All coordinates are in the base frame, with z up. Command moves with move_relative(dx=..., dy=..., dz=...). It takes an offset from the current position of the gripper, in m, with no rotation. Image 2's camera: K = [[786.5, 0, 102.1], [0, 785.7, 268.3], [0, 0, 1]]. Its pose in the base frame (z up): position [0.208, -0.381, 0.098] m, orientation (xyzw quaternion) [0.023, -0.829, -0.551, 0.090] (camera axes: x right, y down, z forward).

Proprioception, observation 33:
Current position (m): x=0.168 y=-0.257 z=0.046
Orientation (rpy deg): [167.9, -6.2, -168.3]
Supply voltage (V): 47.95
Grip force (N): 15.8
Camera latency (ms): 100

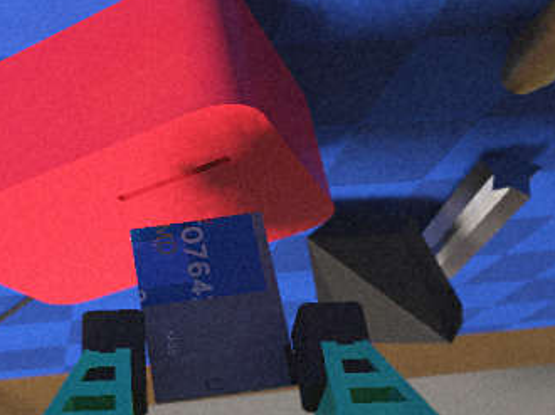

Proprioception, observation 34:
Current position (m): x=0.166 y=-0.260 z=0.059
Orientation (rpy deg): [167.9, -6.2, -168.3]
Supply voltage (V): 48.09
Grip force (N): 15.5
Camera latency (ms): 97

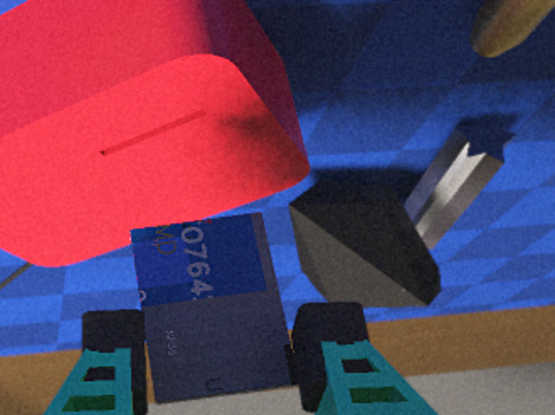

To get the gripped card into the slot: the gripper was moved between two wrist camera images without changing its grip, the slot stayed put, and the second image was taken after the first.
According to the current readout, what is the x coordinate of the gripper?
0.166

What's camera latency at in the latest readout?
97 ms

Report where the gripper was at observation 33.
x=0.168 y=-0.257 z=0.046
